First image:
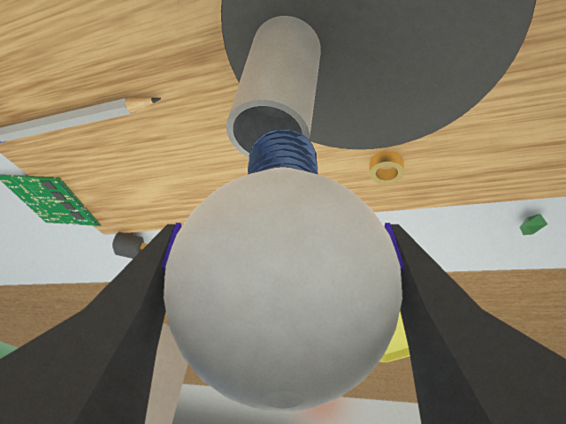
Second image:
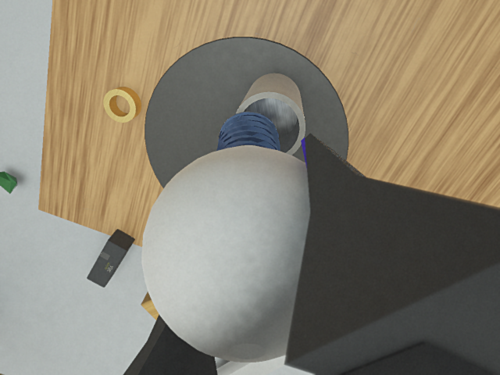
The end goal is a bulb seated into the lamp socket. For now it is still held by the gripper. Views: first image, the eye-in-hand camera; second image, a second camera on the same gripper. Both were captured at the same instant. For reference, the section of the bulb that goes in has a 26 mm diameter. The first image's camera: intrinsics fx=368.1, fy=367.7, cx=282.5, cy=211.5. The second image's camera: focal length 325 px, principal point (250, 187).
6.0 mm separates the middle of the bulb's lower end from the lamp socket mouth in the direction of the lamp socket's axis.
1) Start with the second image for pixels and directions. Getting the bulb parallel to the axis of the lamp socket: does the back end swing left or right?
Left

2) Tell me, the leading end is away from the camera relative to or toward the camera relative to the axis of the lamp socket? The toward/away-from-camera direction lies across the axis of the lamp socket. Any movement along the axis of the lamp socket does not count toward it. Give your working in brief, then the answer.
The second image: leading end at (248, 136), lamp socket at (268, 129)
The first image: leading end at (282, 157), lamp socket at (267, 134)
Let g be the gap along the axis, d the offset away from the second image's camera, and s the offset to the right in the second image
s ≈ -7.6 mm
In the second image it looks 4.7 mm out along the axis: 0.29 g + 0.95 d + 0.09 s = 4.7
In the first image it looks 6.9 mm out along the axis: 0.69 g - 0.43 d - 0.58 s = 6.9
Solving: g = 6.0 mm, d = 3.8 mm
Final answer: Away

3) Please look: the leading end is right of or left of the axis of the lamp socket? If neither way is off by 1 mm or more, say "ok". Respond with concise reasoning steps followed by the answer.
Leading end at (248, 136), lamp socket at (268, 129)
Gap along the axis ≈ 6.0 mm
Pushed straight in, it lands at (250, 132)
Its miss has a component of 17.1 px left
Scale that way ≈ 2.25 px/mm
Offset = 17.1 / 2.25 = 7.6 mm
Final answer: Left

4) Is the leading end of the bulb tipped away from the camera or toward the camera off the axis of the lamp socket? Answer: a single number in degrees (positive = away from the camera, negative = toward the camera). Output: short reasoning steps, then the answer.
Leading end at (248, 136)
50 mm back along its center line: (248, 222)
If it were straight, that would be at (230, 189)
The difference has a component of 30.4 px away from the camera
At about 2.82 px/mm, that's 30.4 / 2.82 = 10.8 mm
Its back end leans asin(10.8 / 50) = 12° that way, so its leading end points toward the camera
Final answer: -12
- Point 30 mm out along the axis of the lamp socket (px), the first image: (253, 196)
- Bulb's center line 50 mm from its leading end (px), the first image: (282, 254)
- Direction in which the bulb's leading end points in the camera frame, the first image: [0.00, -0.66, 0.75]
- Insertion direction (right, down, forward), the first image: [0.13, -0.81, 0.57]
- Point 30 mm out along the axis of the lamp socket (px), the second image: (264, 153)
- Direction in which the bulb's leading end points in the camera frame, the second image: [0.00, -0.66, 0.75]
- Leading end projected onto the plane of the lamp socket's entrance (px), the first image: (285, 146)
